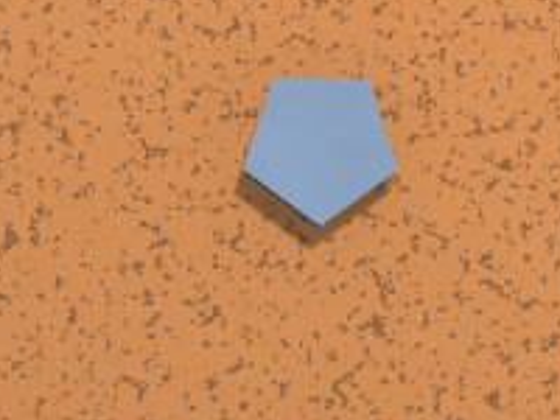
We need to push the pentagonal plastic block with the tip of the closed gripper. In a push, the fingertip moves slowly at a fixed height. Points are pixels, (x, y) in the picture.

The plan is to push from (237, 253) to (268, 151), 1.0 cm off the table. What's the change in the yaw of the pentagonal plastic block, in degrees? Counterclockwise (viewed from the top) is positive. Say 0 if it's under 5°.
-18

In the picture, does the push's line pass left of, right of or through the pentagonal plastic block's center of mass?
Left of it

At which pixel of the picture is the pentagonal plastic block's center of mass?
(319, 147)

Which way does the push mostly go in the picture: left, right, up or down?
up
